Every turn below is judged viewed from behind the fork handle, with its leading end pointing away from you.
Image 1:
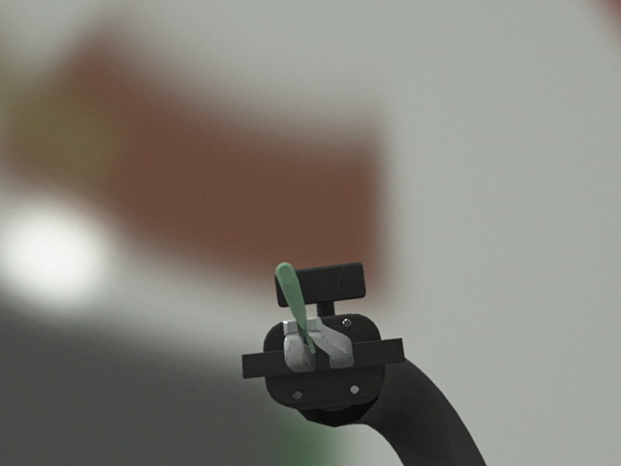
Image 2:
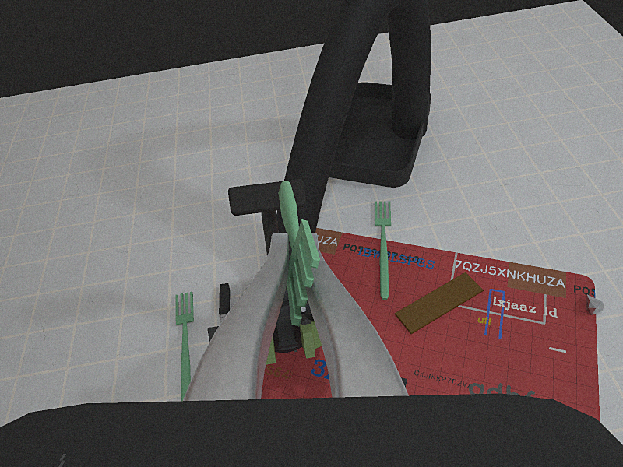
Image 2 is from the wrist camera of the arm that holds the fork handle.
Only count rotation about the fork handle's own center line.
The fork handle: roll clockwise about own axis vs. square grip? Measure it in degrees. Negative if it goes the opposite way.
+16.6
